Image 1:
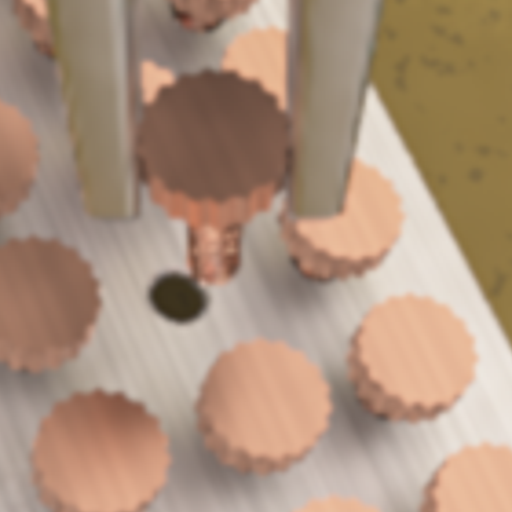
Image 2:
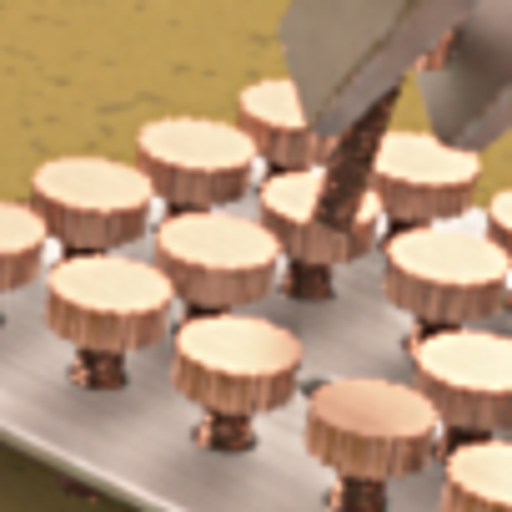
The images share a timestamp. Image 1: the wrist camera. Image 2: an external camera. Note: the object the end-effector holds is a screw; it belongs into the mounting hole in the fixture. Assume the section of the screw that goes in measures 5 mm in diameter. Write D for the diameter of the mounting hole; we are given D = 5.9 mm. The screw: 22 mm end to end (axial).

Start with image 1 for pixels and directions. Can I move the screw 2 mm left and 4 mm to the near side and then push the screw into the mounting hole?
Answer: No. That move goes the wrong way. Swing the screw's tail end 10° right and 7° to the far side, pivoting on its leading end. Move the screw 2 mm left and 4 mm to the far side. Then slide it straight in.
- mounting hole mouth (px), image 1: [178, 295]
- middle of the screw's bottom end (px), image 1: [214, 262]
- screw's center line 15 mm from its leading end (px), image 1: [214, 180]
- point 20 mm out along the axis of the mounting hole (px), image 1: [221, 190]
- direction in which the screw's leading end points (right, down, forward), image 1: [0.00, 0.38, 0.92]
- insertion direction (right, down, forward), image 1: [-0.21, 0.43, 0.88]
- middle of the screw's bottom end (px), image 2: [330, 226]
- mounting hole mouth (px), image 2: [331, 390]
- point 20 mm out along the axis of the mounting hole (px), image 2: [363, 201]
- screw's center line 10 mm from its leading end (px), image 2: [362, 127]
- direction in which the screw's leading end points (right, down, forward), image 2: [-0.23, 0.86, 0.45]
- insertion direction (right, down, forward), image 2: [-0.05, 0.82, 0.58]
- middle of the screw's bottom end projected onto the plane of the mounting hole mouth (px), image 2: [306, 370]
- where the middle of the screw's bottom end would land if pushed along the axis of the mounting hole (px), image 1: [181, 337]
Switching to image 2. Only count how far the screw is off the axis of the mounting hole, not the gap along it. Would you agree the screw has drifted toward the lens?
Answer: No
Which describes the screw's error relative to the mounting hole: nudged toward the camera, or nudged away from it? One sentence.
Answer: It's nudged away from the camera.
